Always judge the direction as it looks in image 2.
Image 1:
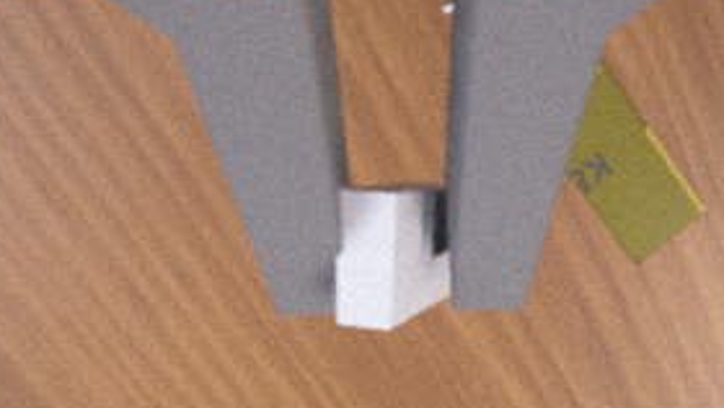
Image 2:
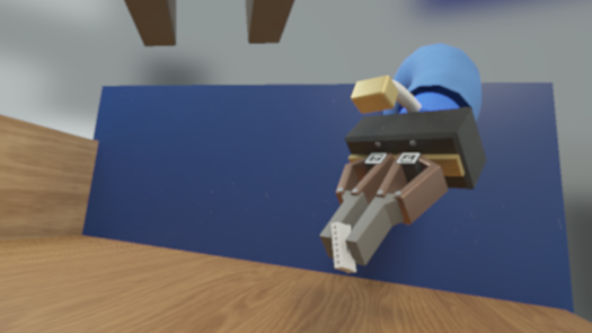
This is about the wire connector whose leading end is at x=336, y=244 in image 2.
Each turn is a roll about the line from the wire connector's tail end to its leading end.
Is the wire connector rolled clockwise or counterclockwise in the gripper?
Counterclockwise
